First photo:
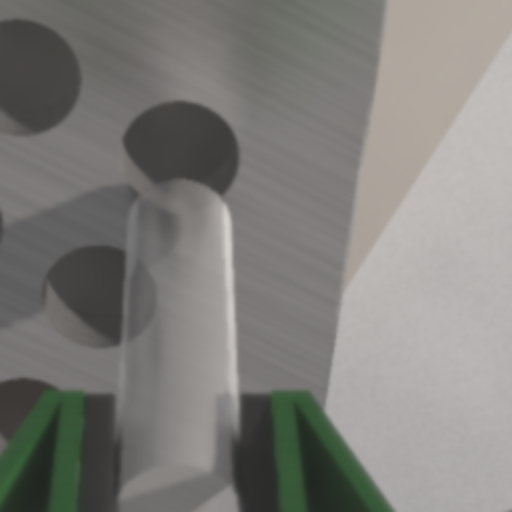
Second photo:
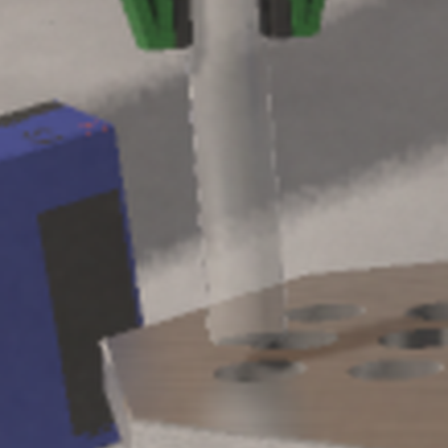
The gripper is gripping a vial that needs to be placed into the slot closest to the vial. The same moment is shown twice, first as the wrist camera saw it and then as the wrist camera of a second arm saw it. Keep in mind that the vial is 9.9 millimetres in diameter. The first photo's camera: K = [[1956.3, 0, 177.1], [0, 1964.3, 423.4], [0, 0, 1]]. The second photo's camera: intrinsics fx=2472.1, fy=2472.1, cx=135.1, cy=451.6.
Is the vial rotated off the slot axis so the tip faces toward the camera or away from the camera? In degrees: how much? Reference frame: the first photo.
Toward, 3°
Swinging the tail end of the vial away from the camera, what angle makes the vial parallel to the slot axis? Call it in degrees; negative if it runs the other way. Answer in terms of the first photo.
-3
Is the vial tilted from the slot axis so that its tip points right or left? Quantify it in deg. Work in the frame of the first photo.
0°
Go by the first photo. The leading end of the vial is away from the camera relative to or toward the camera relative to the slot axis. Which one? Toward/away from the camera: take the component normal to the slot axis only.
Away
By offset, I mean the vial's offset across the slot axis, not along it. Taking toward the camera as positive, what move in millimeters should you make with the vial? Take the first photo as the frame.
5.3 mm
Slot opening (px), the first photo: (179, 157)
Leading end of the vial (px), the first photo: (179, 221)
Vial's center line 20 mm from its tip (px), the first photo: (178, 330)
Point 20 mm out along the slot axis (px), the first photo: (179, 249)
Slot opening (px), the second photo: (259, 370)
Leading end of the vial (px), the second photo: (248, 339)
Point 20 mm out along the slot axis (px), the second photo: (248, 211)
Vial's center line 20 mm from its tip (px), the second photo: (236, 180)
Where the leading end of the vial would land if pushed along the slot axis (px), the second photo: (250, 362)
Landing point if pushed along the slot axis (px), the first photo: (179, 207)
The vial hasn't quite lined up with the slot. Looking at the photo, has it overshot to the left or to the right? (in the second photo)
It has overshot to the left.
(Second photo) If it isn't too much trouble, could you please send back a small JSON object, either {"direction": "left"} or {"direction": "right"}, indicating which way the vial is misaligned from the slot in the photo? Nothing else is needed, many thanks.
{"direction": "left"}
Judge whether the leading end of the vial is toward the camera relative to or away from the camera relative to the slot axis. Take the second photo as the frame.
Away
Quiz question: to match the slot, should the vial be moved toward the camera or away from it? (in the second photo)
Toward it
